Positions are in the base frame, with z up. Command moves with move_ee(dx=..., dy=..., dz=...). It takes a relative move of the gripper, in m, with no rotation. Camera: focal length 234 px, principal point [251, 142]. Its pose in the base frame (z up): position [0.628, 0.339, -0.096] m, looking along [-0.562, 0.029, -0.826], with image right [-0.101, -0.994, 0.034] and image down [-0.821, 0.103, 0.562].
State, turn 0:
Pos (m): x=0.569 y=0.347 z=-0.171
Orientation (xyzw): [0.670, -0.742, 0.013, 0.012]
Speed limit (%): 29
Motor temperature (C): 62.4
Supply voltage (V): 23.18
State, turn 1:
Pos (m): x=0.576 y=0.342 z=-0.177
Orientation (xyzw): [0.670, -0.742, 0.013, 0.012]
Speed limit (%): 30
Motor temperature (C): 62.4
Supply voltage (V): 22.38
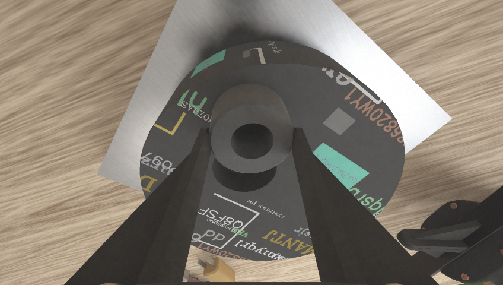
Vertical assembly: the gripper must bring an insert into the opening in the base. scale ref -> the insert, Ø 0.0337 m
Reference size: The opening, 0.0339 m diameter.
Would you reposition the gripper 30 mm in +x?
move_ee(dx=0.030, dy=0.000, dz=0.000)
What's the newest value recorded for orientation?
[0.670, -0.742, 0.013, 0.012]
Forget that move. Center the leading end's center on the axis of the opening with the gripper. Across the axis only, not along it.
move_ee(dx=-0.029, dy=0.006, dz=0.000)
